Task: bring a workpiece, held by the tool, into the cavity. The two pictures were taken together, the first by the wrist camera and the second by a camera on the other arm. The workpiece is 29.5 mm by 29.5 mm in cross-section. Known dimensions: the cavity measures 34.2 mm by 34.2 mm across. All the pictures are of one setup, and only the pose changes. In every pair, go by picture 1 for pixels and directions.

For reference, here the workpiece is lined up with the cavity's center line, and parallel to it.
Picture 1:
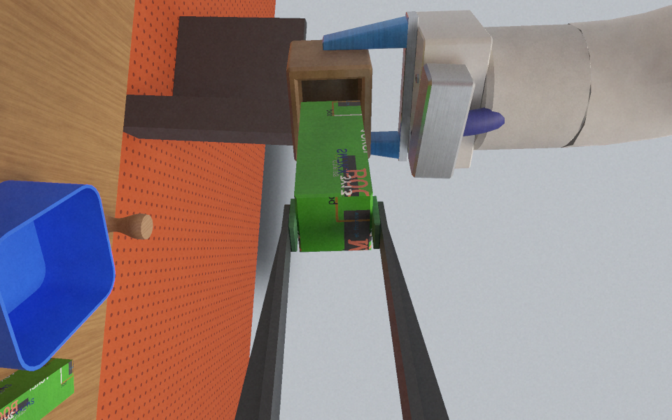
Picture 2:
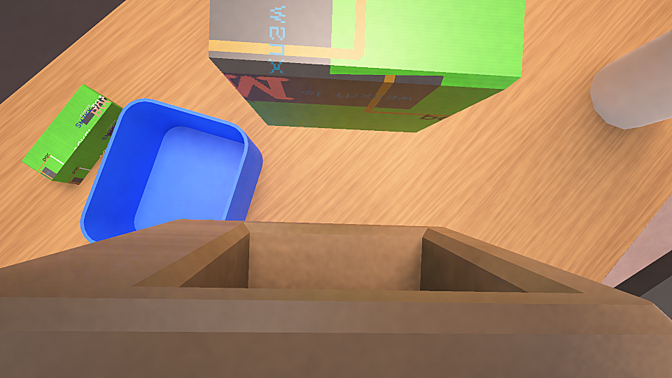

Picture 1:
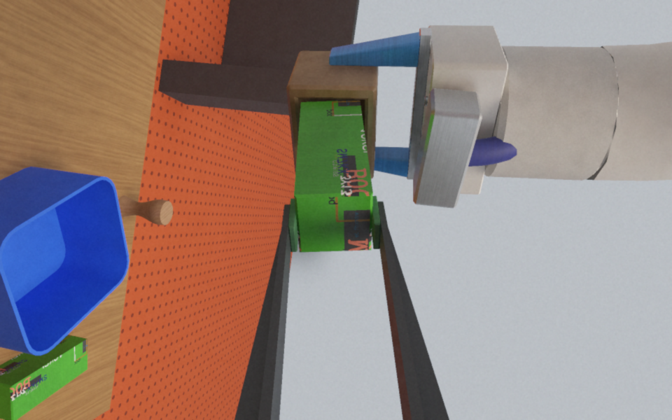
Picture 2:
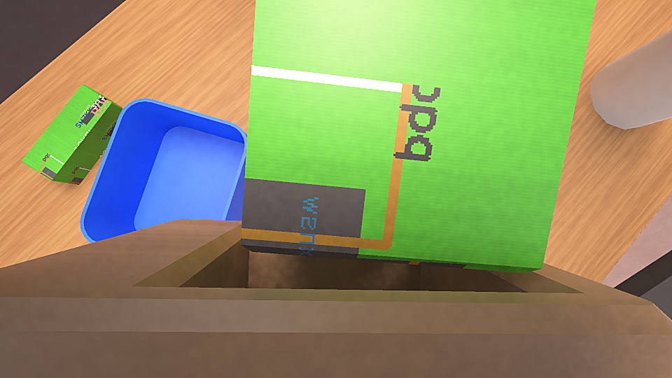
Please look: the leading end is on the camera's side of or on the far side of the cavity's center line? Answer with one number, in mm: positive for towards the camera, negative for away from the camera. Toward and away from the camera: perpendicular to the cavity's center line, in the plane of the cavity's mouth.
3.2
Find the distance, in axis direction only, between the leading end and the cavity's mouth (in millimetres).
2.5 mm

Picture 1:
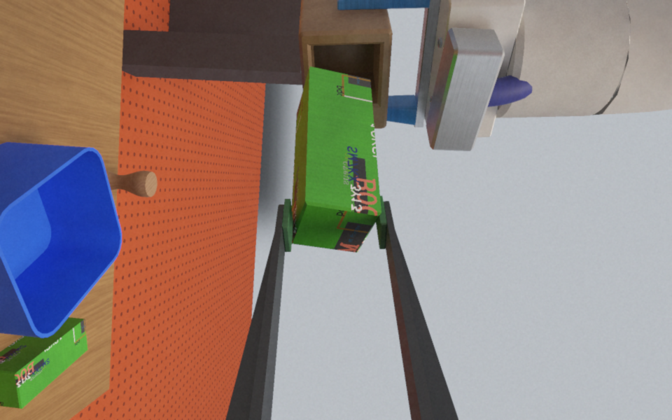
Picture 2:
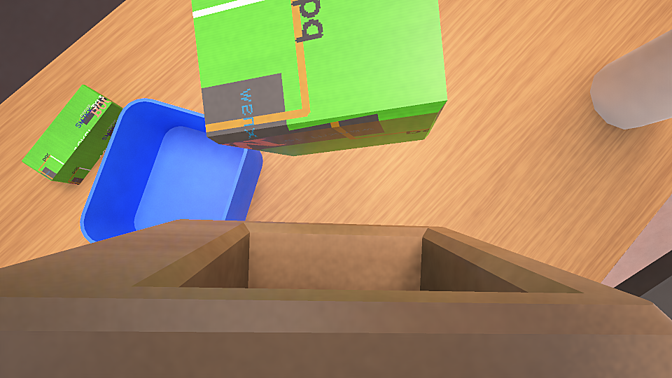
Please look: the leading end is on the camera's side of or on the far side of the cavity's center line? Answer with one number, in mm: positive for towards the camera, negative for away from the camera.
-0.4
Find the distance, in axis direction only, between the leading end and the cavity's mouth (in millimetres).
15.4 mm

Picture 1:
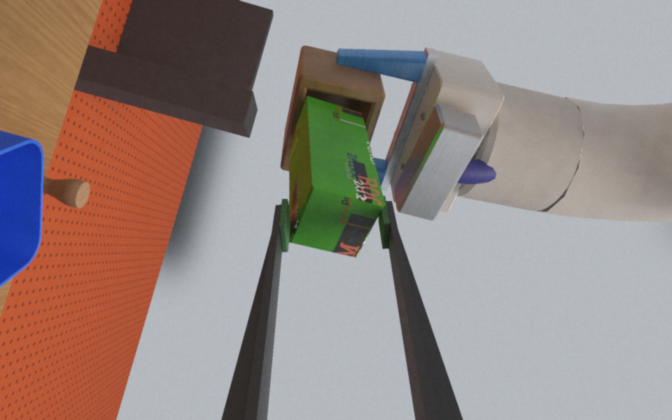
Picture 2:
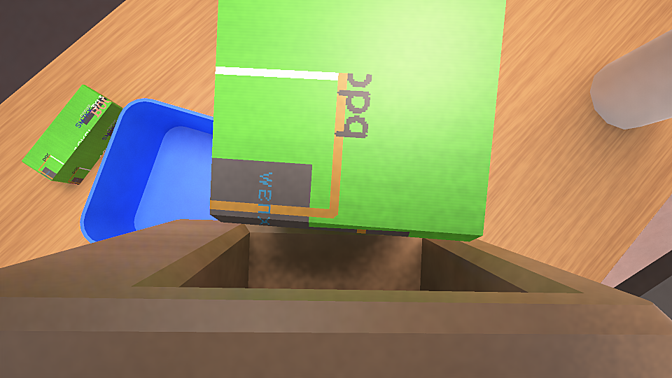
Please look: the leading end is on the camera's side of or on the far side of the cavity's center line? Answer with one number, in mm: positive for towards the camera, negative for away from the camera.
1.2
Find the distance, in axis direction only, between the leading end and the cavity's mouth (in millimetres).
3.8 mm
